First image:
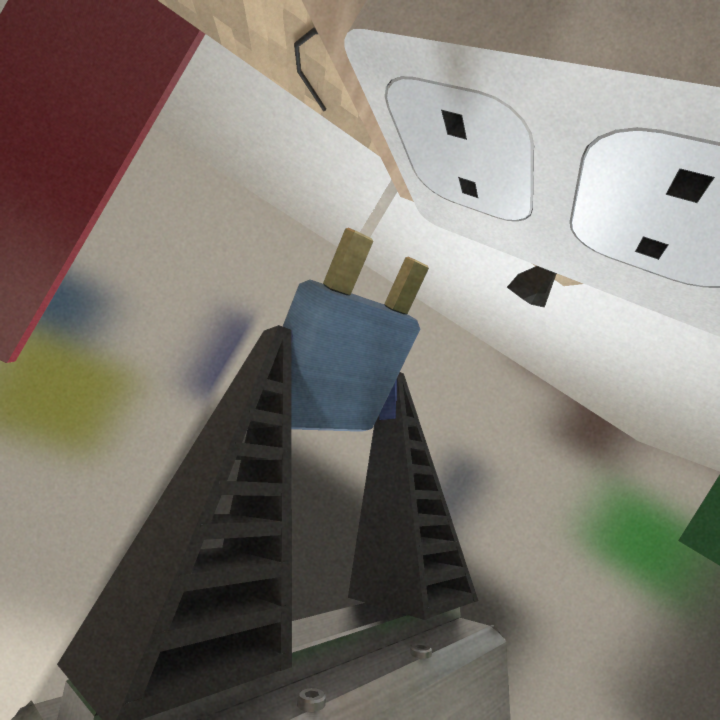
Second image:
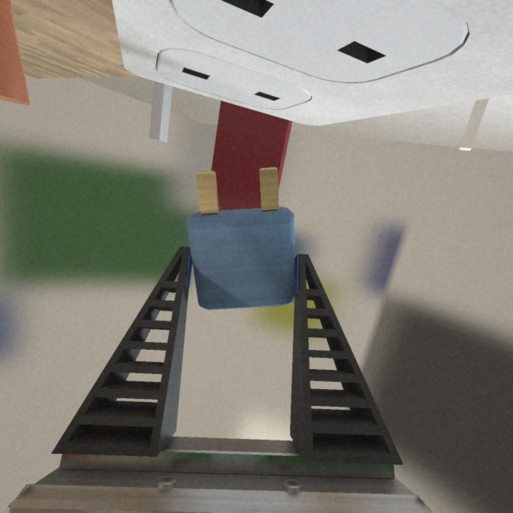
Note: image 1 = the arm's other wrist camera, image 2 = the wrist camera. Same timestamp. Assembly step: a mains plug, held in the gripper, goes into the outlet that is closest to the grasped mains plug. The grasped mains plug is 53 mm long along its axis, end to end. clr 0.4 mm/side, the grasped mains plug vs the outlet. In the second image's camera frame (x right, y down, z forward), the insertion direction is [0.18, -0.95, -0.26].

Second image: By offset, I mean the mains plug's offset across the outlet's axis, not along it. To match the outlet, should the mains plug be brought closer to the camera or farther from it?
Closer

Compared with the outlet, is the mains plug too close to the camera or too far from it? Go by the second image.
Too far

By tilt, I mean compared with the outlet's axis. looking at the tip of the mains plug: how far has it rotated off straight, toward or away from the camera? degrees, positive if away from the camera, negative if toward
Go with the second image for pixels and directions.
-4°

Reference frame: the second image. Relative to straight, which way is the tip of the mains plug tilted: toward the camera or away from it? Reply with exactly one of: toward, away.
toward

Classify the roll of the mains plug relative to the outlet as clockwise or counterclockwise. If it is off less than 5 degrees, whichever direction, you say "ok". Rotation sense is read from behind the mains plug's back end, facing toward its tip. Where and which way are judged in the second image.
counterclockwise

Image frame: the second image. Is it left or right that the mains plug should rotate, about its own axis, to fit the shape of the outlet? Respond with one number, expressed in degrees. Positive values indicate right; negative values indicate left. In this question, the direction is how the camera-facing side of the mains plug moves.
20
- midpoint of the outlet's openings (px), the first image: (462, 159)
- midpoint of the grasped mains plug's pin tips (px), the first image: (391, 247)
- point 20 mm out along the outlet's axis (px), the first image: (417, 234)
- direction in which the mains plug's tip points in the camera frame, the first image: [0.40, -0.88, -0.25]
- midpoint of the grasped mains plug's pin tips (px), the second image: (236, 169)
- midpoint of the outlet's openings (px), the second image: (233, 85)
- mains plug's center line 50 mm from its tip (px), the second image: (246, 296)
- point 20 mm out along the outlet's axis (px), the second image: (222, 156)
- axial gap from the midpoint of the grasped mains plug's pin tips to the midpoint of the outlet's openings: 22.9 mm
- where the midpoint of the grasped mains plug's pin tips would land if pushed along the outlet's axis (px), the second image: (248, 98)
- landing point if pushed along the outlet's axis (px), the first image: (437, 170)

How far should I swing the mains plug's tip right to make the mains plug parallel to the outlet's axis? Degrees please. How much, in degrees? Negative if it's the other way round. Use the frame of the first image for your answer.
7

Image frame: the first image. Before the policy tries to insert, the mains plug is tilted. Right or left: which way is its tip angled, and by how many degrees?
Left, 7 degrees
